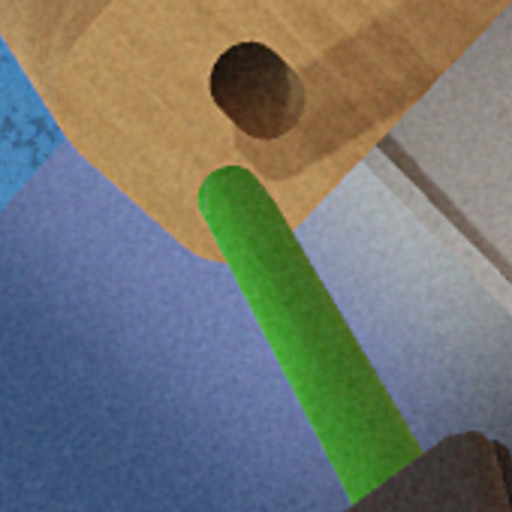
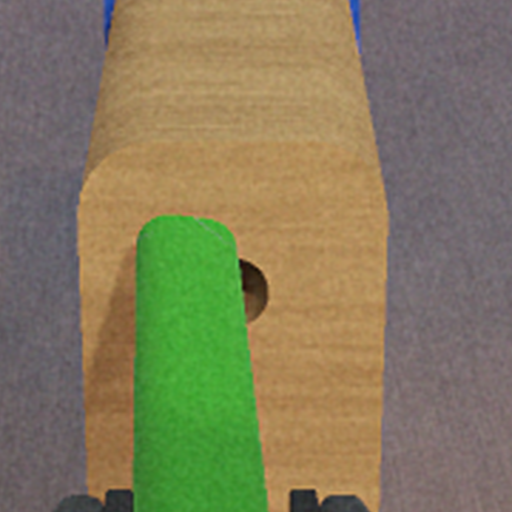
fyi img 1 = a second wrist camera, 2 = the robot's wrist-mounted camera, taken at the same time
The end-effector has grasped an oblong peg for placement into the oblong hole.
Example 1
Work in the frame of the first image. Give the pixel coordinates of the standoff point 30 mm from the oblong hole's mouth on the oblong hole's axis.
(388, 238)

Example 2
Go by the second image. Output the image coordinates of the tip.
(186, 246)

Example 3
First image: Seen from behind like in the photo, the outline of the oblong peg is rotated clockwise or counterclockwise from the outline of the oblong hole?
clockwise

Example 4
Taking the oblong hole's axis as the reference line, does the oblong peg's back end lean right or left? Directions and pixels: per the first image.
Left

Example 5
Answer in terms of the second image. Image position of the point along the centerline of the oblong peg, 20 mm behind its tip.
(192, 350)

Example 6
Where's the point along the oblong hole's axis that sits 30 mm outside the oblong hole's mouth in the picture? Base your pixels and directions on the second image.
(212, 482)

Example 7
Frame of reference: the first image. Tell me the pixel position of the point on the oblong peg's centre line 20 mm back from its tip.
(301, 320)

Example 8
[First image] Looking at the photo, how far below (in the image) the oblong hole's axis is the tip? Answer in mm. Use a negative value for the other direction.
6.2

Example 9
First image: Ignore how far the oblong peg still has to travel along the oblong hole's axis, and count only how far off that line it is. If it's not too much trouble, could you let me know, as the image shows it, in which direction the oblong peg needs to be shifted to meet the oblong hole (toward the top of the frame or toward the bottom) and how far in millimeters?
Toward the top of the frame, 6.2 mm

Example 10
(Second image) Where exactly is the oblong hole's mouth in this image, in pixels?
(215, 292)

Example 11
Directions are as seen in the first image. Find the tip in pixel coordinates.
(238, 207)

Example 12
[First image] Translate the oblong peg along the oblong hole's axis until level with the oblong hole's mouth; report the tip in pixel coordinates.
(213, 174)

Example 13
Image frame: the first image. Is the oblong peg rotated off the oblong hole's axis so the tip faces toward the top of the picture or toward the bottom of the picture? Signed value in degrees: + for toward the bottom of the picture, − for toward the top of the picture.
-1

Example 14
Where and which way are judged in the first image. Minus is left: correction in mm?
3.6 mm

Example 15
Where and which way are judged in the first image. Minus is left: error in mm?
-3.6 mm

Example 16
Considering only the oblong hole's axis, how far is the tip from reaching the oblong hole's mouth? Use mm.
7.1 mm

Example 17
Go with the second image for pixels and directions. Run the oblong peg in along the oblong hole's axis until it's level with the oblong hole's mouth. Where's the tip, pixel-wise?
(188, 210)

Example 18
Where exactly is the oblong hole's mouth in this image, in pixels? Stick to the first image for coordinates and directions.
(257, 91)

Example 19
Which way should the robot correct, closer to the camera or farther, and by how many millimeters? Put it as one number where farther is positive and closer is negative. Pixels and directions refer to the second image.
+6.9 mm

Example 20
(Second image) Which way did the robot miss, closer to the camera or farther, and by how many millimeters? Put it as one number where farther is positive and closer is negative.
-6.9 mm
